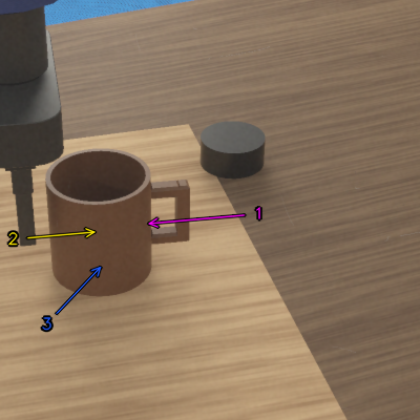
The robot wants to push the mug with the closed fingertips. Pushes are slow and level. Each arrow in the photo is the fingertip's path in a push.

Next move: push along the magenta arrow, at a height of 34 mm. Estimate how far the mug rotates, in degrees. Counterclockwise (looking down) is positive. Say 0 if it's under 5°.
0
